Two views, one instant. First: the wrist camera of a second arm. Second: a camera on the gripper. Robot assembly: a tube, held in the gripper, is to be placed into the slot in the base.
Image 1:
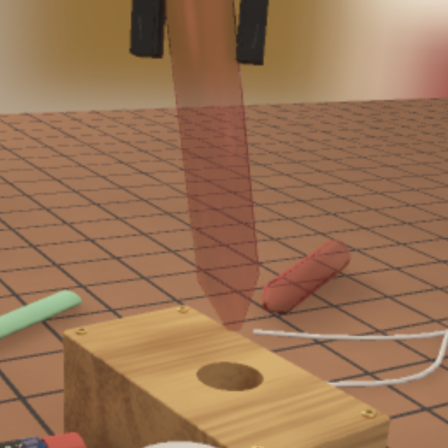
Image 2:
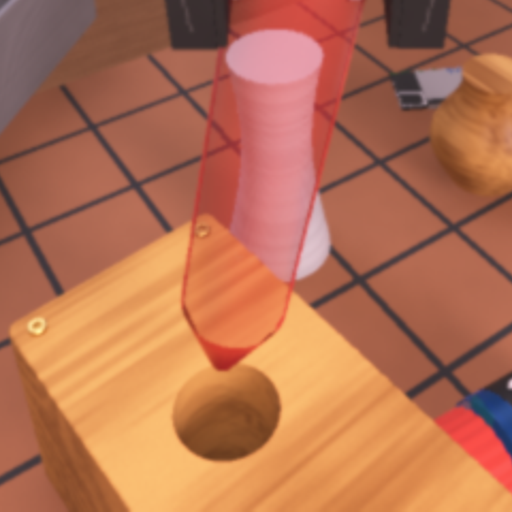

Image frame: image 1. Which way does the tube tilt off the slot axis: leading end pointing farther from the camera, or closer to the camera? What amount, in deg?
Closer, 2°
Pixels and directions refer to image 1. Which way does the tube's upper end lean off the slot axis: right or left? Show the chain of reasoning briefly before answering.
Leading end at (234, 329)
50 mm back along its center line: (217, 174)
If it were straight, that would be at (246, 175)
The difference has a component of 29.2 px left
At about 3.31 px/mm, that's 29.2 / 3.31 = 8.8 mm
Its upper end leans asin(8.8 / 50) = 10° that way, so its leading end points right
So: Left
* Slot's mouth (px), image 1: (230, 376)
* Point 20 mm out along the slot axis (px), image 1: (234, 320)
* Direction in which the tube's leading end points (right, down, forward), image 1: [0.12, 0.91, 0.41]
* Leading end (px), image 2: (222, 360)
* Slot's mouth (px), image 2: (226, 409)
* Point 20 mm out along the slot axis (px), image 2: (222, 345)
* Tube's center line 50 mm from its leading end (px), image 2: (260, 174)
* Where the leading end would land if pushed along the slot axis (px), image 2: (226, 412)
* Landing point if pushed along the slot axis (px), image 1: (230, 375)
